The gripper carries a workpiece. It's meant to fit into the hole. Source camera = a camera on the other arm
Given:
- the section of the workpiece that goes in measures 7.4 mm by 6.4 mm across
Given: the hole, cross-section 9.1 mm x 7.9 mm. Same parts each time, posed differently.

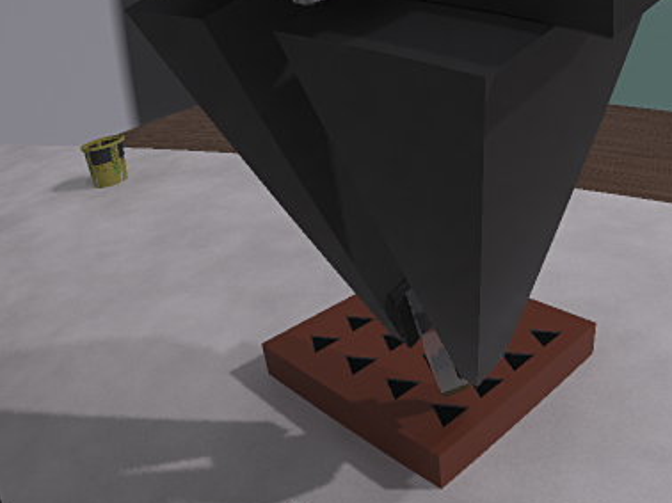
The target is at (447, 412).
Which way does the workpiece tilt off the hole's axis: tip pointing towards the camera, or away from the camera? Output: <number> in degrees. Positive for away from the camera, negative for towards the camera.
20
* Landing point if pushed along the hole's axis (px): (455, 405)
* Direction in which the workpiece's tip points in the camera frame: [0.14, 0.64, 0.76]

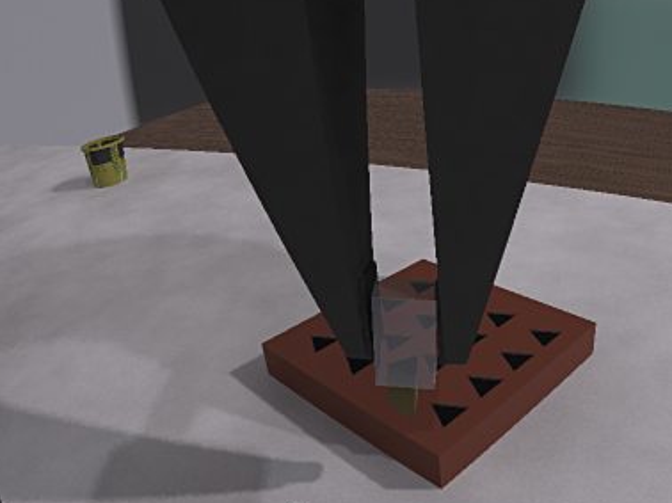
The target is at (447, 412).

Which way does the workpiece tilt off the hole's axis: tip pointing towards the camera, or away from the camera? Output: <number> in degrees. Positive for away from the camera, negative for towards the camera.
4
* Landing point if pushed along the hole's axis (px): (410, 439)
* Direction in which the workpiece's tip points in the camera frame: [-0.04, 0.84, 0.54]

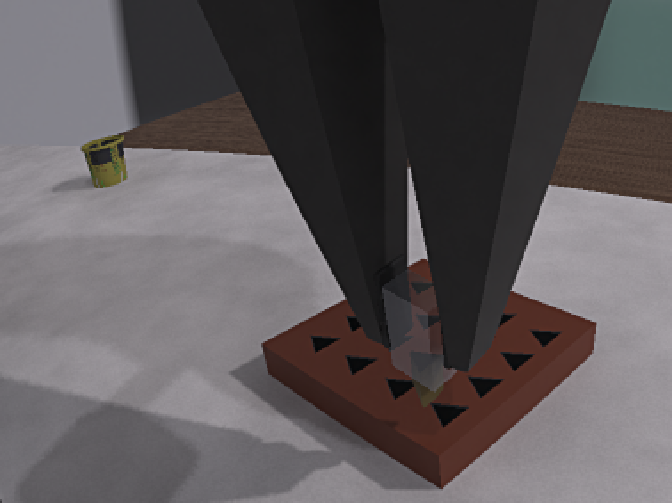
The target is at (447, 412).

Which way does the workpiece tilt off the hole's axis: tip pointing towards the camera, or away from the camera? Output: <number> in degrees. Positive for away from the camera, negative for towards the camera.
10
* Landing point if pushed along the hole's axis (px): (429, 424)
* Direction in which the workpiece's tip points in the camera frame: [0.02, 0.77, 0.63]
